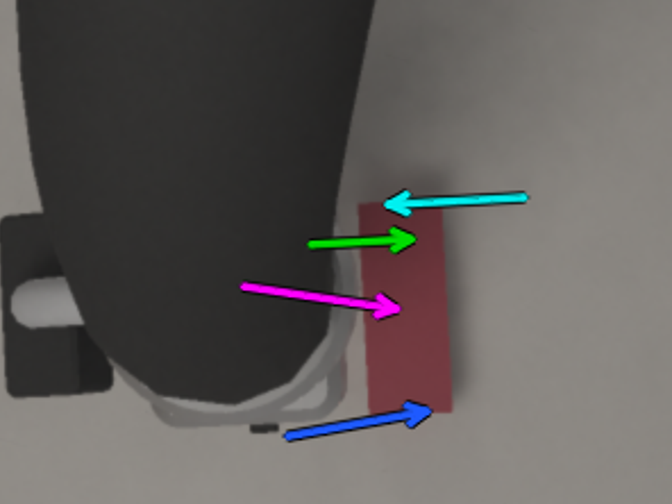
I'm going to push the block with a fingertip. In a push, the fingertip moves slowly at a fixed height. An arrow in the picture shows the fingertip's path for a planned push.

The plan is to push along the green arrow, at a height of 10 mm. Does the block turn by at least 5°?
Yes.

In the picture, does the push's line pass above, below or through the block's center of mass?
Above it

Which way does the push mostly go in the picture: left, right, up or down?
right

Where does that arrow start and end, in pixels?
From [311, 244] to [411, 239]
